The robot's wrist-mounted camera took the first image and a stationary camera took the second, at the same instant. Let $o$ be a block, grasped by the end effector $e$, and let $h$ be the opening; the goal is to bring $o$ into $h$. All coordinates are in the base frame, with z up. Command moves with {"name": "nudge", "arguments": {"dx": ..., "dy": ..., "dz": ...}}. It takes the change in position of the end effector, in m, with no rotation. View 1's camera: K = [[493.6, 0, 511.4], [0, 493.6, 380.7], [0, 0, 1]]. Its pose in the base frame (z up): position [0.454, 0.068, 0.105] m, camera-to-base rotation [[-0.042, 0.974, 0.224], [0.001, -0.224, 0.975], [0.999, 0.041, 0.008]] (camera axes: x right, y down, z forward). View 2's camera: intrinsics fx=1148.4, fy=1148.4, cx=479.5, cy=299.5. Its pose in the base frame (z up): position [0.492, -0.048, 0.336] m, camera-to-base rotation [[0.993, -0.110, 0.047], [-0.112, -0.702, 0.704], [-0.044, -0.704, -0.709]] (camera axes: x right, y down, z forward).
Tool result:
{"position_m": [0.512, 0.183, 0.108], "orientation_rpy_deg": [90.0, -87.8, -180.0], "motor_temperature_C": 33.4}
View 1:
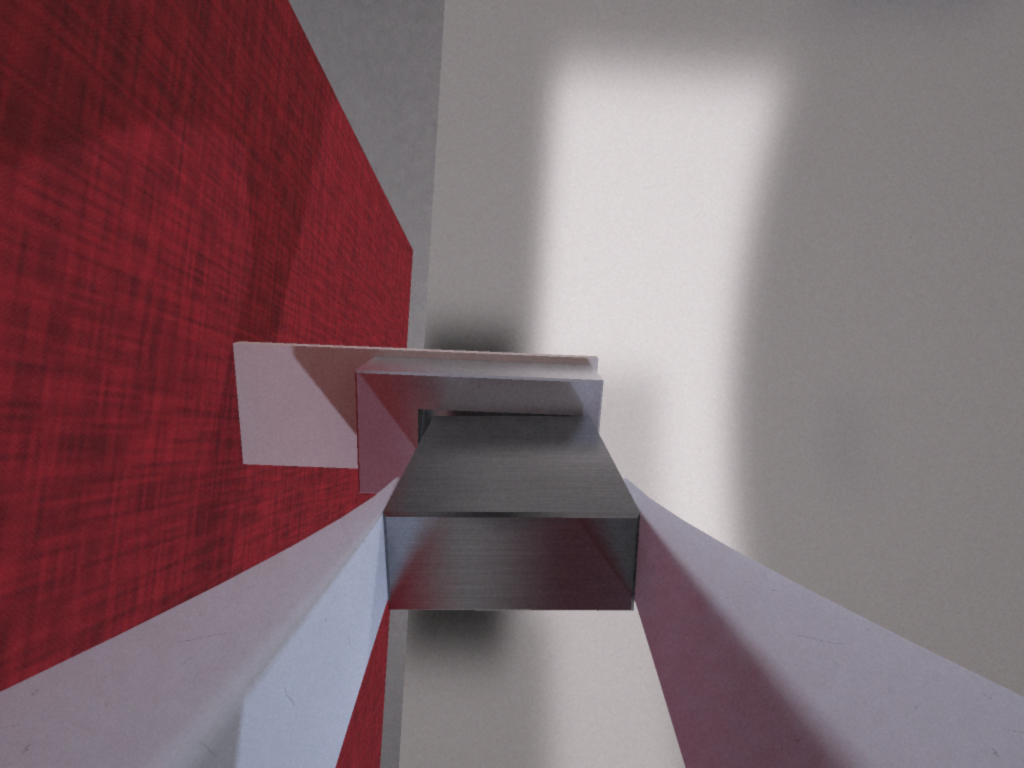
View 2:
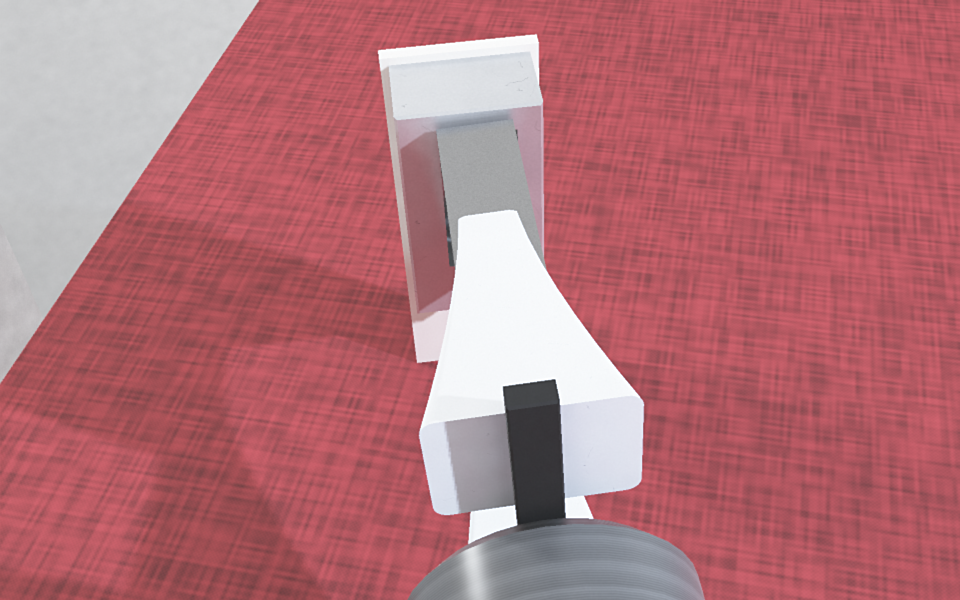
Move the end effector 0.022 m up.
{"name": "nudge", "arguments": {"dx": 0.000, "dy": 0.000, "dz": 0.022}}
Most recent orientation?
[90.0, -87.8, -180.0]
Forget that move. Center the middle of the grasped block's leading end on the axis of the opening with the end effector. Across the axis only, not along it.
{"name": "nudge", "arguments": {"dx": 0.000, "dy": 0.000, "dz": -0.006}}
